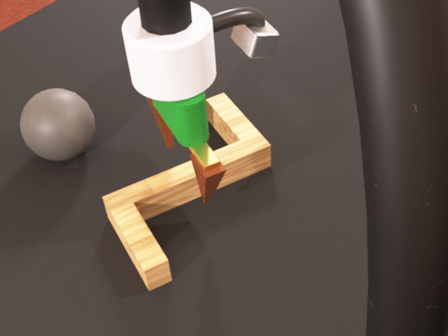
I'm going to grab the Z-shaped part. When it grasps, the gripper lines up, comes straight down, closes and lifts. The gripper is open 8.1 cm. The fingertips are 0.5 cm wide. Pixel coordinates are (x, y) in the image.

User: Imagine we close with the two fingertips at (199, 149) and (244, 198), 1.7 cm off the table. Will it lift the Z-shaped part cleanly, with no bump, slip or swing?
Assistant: Yes
